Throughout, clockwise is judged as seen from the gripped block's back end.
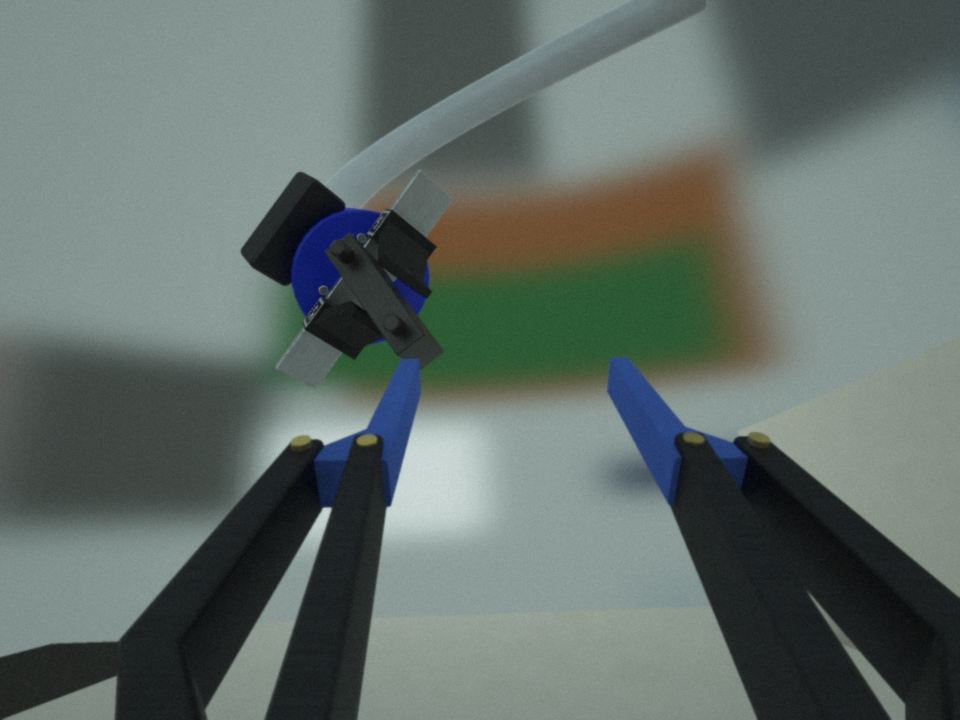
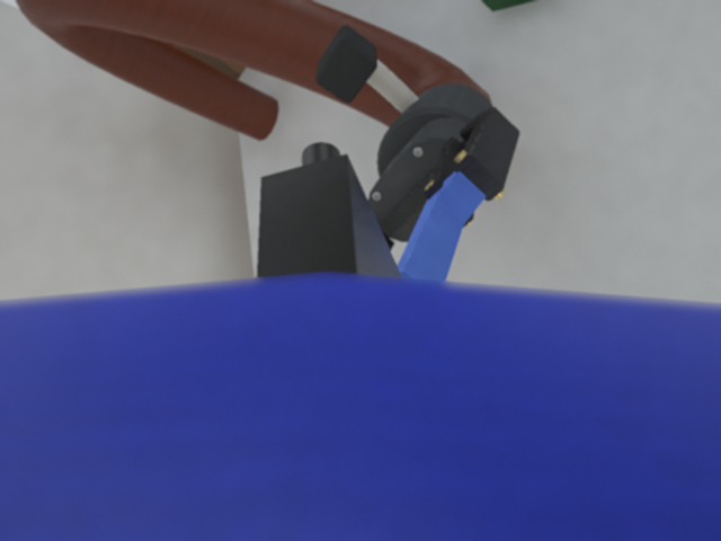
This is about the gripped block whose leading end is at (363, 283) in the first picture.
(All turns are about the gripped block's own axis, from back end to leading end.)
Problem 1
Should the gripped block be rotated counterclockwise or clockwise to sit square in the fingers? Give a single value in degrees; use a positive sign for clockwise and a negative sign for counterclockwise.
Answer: 17

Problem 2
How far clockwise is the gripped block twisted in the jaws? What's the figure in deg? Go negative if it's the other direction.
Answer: -17
